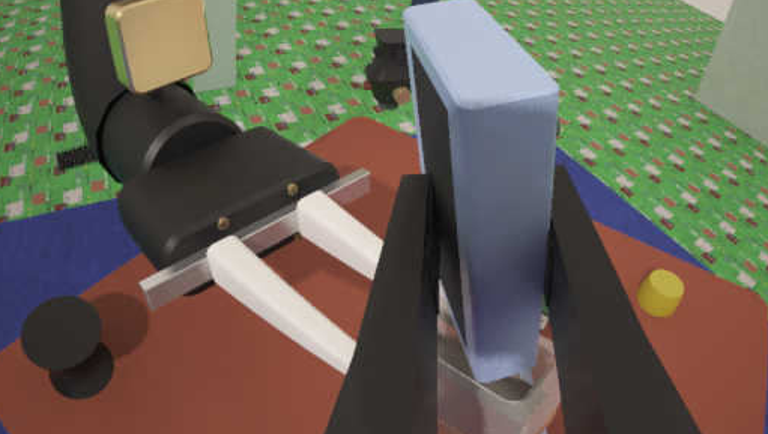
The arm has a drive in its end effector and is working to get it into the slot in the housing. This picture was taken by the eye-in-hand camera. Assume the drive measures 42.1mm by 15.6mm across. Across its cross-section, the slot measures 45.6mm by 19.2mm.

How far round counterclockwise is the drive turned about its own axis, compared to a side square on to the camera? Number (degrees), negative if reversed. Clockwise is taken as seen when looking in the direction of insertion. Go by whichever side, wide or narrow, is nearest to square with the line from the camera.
17

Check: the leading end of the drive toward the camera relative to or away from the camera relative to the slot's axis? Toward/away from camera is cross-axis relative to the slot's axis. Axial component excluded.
Toward

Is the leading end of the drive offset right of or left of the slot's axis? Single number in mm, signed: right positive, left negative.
2.6

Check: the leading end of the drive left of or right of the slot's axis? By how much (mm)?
Right, 2.6 mm

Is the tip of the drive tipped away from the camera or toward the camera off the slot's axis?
Away

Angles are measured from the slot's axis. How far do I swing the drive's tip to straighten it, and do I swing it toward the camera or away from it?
8°, toward the camera
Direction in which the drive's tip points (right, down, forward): [0.06, 0.82, 0.57]

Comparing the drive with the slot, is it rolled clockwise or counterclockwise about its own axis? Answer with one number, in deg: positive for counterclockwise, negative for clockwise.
-35

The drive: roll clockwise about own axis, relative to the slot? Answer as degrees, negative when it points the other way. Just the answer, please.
35
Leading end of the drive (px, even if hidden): [481, 312]
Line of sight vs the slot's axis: 40°
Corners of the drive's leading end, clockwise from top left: [435, 265], [481, 253], [535, 366], [479, 383]

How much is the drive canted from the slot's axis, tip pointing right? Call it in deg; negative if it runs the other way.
6
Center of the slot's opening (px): [468, 339]
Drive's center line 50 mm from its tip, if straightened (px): [502, 148]
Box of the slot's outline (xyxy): [385, 285, 554, 403]
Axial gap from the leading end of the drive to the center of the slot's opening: 12.6 mm

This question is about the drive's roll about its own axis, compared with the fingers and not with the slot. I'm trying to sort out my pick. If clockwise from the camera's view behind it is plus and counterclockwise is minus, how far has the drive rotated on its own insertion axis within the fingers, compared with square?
-16°

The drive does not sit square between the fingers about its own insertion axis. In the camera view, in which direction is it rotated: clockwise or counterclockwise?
Counterclockwise
